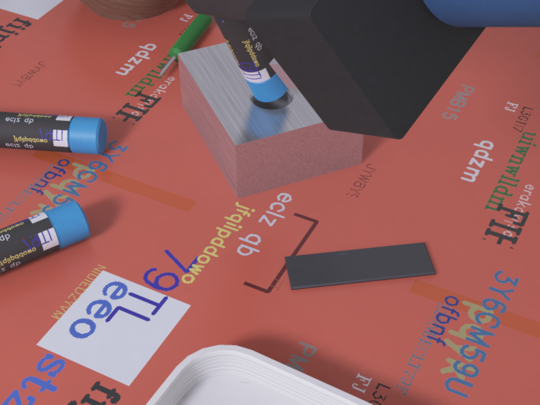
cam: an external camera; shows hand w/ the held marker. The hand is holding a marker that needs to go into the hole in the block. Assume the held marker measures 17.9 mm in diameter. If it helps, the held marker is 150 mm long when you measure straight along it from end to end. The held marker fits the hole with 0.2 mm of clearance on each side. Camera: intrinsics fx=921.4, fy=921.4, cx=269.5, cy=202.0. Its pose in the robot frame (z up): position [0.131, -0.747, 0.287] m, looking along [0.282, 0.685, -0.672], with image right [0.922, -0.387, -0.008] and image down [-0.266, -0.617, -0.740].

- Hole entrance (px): (271, 96)
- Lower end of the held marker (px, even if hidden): (271, 88)
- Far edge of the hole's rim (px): (271, 85)
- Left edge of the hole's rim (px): (252, 96)
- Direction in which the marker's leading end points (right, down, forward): [0.31, 0.54, 0.78]
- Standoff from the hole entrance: 4.5 mm
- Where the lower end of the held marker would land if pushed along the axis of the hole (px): (271, 96)
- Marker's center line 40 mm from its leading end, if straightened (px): (270, 13)

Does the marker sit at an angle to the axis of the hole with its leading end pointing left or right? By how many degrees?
Right, 18°

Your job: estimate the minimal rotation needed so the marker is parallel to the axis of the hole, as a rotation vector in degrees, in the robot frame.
[-5, 21, 0]

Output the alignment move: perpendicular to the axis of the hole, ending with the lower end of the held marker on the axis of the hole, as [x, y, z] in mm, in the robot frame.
[0.0, -0.2, 0.0]

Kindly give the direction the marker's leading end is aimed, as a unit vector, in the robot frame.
[0.36, 0.08, -0.93]

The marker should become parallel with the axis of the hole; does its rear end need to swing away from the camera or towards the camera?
Away

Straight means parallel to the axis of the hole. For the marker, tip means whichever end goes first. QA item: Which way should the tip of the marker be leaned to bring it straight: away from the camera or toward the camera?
The tip should be leaned 13° toward the camera.
